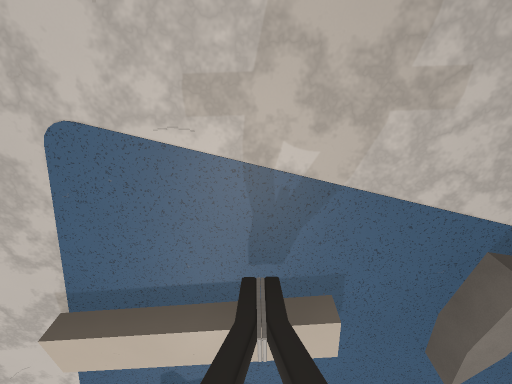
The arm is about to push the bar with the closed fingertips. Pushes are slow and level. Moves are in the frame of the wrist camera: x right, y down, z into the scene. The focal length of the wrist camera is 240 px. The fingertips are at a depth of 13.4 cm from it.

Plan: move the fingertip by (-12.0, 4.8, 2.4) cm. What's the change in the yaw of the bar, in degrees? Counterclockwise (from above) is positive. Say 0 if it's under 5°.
11

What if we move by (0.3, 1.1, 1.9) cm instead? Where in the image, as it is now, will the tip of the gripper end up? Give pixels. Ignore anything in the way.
(264, 293)

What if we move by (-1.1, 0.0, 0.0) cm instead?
(240, 287)
